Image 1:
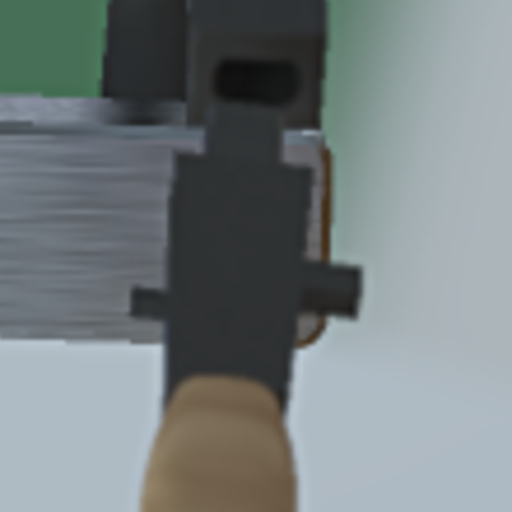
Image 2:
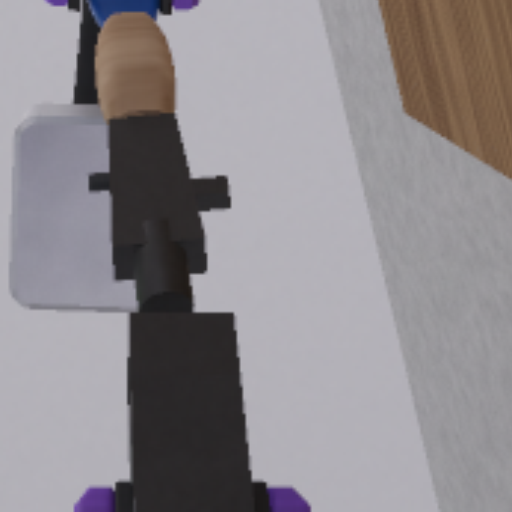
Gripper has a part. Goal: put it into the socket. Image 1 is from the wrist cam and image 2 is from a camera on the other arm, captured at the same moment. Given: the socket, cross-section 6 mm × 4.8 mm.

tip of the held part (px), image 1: (245,119)
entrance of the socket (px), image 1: (257,81)
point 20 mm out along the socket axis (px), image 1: (264,284)
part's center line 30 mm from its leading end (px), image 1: (221,468)
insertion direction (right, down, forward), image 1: [0.04, -0.54, 0.84]
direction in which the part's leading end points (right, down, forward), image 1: [0.10, -0.57, 0.82]
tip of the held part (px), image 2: (166,310)
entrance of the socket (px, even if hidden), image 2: (179,345)
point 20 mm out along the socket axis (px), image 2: (170,195)
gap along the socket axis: 5.1 mm
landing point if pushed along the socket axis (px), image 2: (168,352)
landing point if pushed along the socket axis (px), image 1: (243,72)
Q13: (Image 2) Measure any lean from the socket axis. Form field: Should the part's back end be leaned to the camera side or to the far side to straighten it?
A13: The back end should be leaned 2° to the far side.
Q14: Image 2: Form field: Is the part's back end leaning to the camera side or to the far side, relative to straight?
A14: The back end leans 2° to the camera side.
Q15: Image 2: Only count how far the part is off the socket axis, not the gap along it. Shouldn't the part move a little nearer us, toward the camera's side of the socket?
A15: Yes
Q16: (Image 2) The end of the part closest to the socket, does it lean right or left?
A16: It leans right.
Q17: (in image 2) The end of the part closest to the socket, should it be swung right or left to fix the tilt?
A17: It should be swung left.
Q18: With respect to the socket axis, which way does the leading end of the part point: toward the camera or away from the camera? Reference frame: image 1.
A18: toward
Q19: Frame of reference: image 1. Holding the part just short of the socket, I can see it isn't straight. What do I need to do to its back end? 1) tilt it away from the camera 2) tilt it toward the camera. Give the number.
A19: 2
